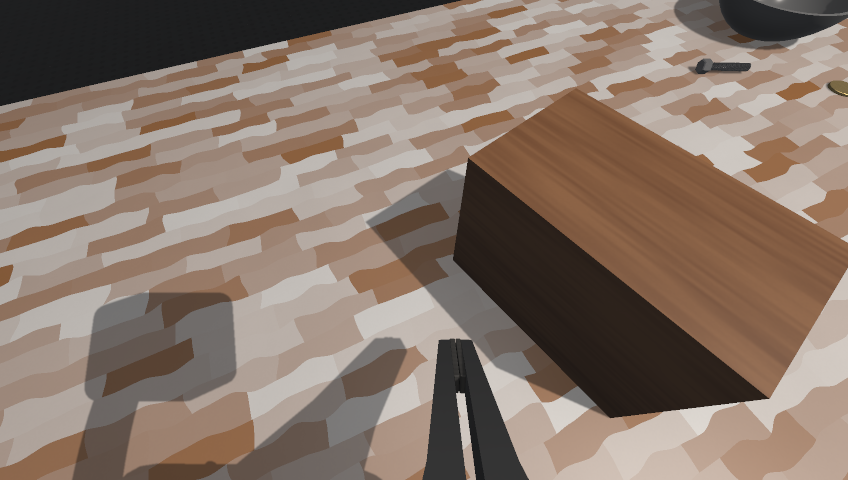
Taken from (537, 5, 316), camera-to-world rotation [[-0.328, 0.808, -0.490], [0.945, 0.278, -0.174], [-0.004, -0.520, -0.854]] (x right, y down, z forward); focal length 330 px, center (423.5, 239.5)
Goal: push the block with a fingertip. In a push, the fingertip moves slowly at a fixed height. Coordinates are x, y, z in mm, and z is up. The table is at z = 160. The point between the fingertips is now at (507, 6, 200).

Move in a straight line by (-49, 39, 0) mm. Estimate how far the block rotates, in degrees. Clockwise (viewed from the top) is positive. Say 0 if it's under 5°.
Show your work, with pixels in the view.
The push goes from (454, 346) to (583, 259).
In the view, it goes mostly right.
The center of mass is at (593, 256). Projected to the push's height, it's at (596, 253).
The push's line passes through the center of mass.
Pushing right, through the center of mass, slides it with almost no turn.
Answer: 0
